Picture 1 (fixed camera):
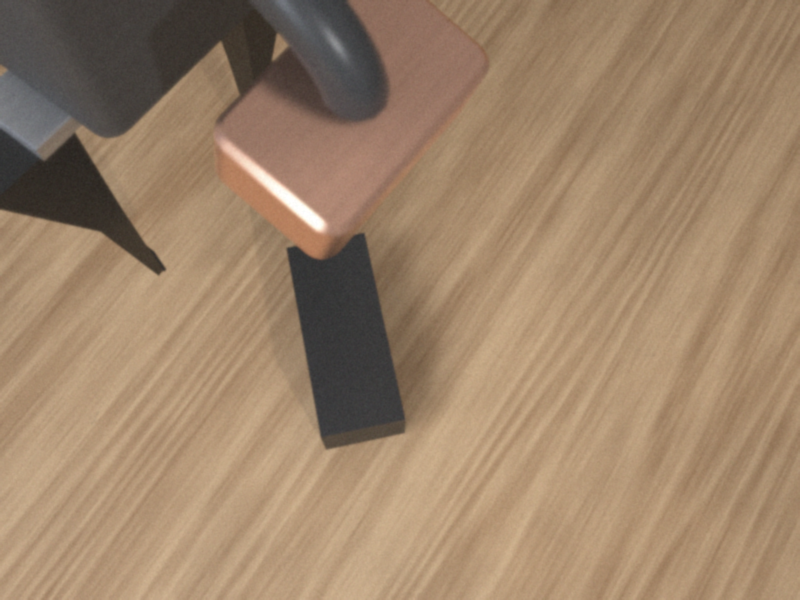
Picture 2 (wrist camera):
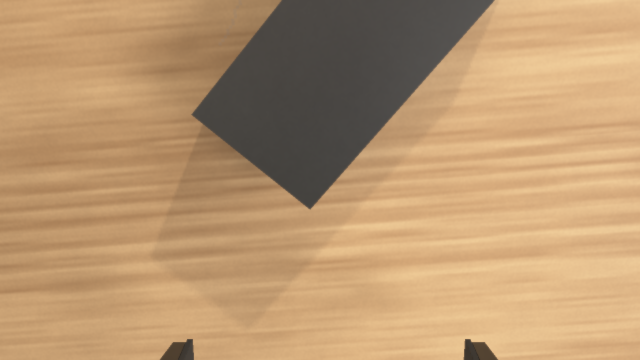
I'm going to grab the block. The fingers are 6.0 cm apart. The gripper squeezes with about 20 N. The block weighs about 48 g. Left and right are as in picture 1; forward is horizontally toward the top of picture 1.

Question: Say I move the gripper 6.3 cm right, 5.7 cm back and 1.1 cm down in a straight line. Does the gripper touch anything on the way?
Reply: Yes
